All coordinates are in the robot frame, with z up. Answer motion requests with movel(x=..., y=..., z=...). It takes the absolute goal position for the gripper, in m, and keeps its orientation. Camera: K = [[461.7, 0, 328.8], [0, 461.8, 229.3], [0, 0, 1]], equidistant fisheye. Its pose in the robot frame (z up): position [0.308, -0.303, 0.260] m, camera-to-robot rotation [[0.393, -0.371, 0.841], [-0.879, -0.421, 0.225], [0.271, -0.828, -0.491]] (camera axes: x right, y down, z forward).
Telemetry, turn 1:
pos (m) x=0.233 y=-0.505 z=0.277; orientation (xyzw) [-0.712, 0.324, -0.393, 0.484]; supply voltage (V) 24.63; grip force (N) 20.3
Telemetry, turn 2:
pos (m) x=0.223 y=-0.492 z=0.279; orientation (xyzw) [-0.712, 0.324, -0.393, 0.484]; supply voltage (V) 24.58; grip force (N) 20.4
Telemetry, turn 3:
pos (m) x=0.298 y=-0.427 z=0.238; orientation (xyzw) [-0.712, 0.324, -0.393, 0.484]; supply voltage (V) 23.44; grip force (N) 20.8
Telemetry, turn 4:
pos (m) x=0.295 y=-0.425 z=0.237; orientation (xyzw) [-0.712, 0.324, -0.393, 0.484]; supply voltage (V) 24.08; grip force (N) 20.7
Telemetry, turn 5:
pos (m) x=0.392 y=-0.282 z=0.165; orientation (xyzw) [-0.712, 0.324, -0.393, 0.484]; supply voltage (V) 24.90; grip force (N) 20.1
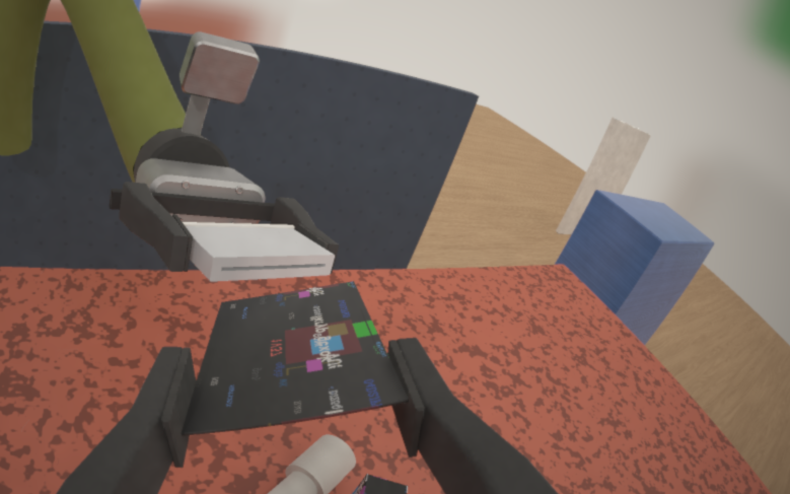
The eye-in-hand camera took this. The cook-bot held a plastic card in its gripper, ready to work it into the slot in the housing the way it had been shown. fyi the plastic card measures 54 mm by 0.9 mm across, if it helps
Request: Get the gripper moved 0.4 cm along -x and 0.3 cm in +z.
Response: movel(x=0.388, y=-0.282, z=0.168)
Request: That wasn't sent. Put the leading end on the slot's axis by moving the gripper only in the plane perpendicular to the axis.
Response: movel(x=0.398, y=-0.285, z=0.167)
